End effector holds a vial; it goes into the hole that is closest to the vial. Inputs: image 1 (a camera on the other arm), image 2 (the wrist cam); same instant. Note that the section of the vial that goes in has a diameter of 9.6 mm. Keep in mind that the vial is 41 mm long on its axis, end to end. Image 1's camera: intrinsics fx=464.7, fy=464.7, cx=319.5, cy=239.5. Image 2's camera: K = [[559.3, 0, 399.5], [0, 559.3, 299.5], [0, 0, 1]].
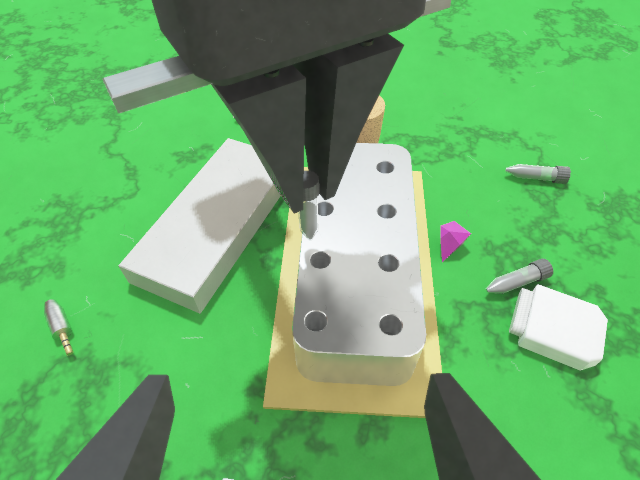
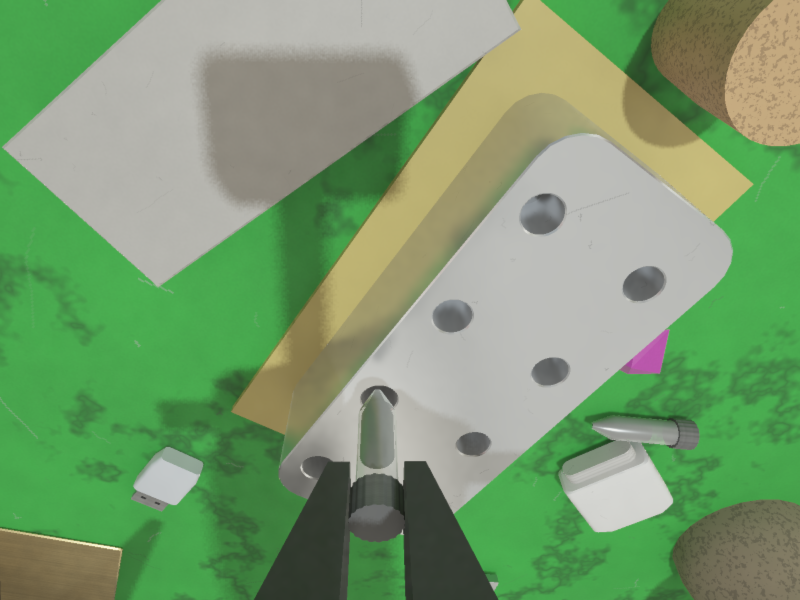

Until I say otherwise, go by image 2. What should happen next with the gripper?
Swing the vial's back end 3° away from the camera, pivoting on its tip. Shift the vial 9.4 mm away from the camera. Then guide it straight in.

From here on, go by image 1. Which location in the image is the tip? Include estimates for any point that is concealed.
(310, 239)

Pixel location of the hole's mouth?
(320, 259)

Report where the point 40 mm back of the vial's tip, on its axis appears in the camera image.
(305, 181)

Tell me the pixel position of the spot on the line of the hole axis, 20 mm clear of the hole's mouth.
(319, 235)

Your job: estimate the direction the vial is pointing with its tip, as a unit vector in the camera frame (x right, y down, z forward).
[0.03, 0.64, 0.77]

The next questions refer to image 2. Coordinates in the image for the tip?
(377, 392)

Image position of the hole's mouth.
(379, 399)

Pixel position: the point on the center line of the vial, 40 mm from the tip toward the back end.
(376, 517)

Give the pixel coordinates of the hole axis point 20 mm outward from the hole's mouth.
(379, 453)

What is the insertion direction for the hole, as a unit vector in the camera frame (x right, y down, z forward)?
[-0.03, -0.55, 0.83]

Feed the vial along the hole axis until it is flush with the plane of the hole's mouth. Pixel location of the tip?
(377, 375)

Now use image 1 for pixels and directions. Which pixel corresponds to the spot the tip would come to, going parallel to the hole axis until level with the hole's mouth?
(310, 247)

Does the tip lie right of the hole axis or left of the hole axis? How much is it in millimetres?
left, 4.9 mm

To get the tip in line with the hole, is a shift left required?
no
